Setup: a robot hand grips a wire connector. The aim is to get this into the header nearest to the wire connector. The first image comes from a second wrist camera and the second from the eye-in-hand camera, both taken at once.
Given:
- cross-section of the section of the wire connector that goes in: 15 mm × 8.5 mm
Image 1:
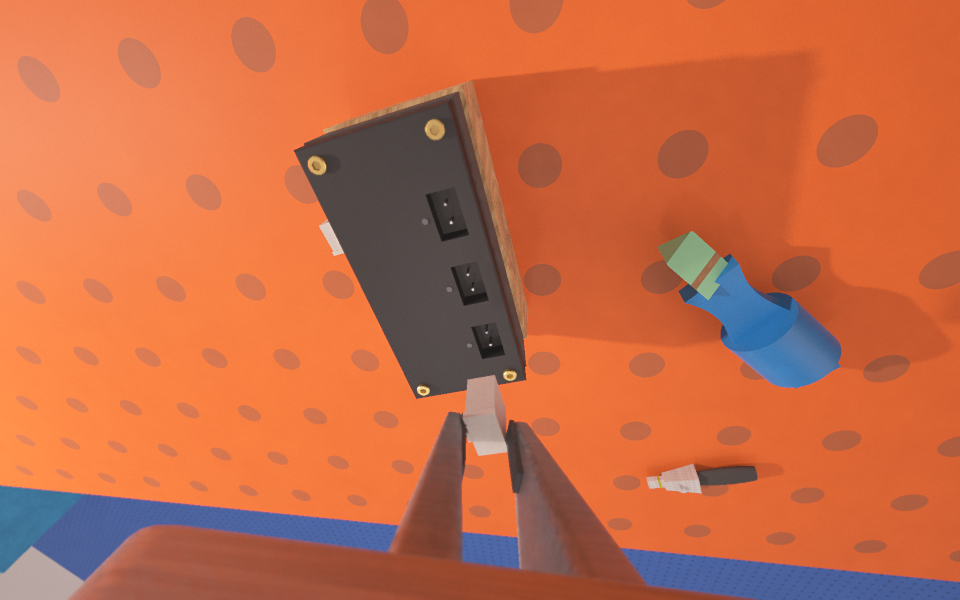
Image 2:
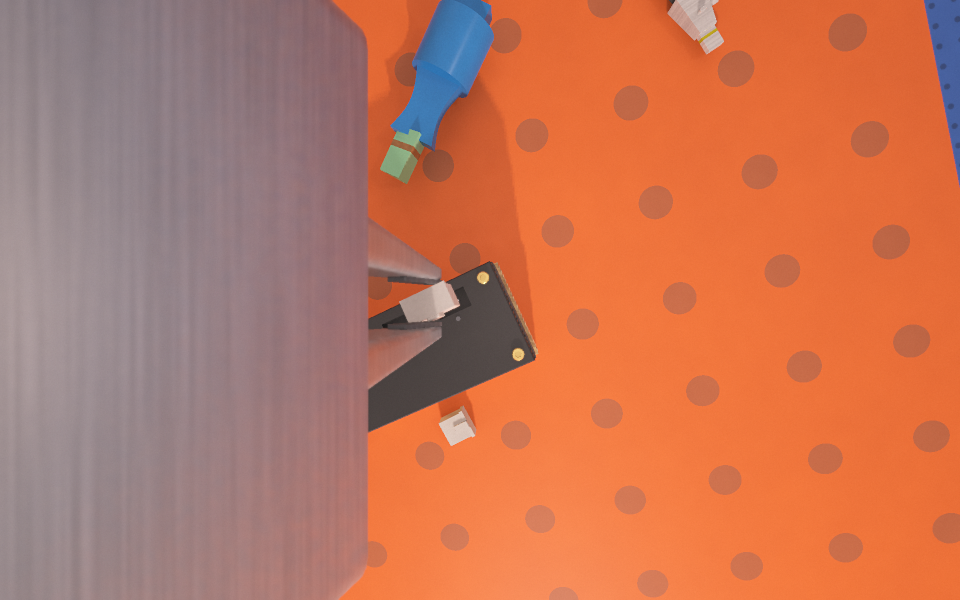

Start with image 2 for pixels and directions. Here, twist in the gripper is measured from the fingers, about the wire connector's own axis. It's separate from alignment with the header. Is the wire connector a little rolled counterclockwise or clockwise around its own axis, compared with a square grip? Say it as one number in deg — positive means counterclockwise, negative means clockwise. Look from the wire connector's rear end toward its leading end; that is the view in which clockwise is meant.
25

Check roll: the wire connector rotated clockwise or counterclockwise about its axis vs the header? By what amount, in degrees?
0°

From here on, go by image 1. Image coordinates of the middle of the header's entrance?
[488, 341]

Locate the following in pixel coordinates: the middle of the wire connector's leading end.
[487, 394]

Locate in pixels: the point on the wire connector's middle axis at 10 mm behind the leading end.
[486, 419]

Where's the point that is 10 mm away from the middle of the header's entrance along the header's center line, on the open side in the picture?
[488, 358]

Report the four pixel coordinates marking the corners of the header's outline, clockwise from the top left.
[470, 327], [495, 322], [505, 354], [482, 359]

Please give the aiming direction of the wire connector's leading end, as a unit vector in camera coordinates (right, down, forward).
[0.05, -0.53, 0.84]

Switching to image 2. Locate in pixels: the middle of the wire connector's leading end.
[437, 303]

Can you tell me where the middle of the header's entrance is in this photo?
[451, 303]

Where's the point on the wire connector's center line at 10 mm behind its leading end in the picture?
[430, 303]

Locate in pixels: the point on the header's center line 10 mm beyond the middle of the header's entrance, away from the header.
[446, 303]

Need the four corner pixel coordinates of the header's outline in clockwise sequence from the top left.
[431, 301], [463, 286], [471, 305], [439, 320]

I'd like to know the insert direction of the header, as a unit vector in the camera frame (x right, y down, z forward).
[0.13, 0.00, 0.99]

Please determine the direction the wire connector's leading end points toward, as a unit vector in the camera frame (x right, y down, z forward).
[0.13, 0.00, 0.99]

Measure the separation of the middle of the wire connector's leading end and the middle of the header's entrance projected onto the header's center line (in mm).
26.9

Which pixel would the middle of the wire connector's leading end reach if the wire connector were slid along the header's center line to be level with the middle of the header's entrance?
[451, 303]

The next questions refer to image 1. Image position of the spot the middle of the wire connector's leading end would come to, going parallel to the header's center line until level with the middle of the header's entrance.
[488, 341]
